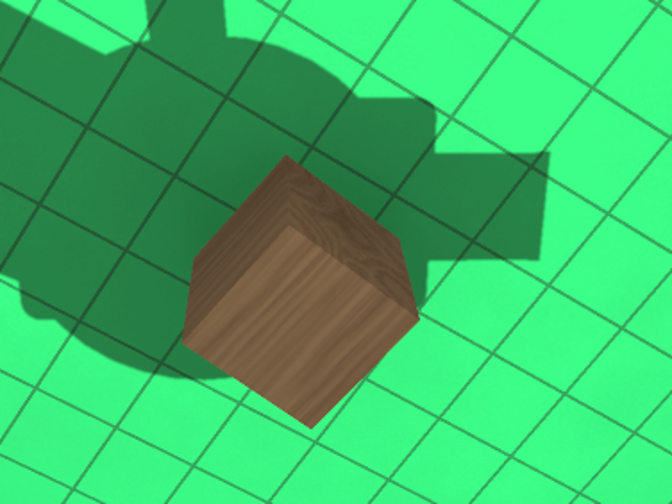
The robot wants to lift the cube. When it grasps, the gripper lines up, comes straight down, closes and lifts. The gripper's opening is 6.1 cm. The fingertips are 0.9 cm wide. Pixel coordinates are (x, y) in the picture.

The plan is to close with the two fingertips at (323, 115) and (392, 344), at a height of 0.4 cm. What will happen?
It slips out as the fingers close.
